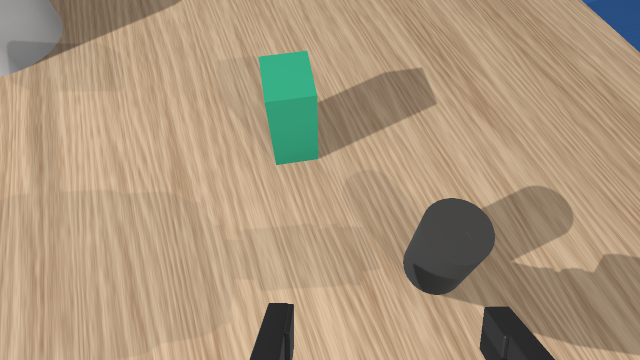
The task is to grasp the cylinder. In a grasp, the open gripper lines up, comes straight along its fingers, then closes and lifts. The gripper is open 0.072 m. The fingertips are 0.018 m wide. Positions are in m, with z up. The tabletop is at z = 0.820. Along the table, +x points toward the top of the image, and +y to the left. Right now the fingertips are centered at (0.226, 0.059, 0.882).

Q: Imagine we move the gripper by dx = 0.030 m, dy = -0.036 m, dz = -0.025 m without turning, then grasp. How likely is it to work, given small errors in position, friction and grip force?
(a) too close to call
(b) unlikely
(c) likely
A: a
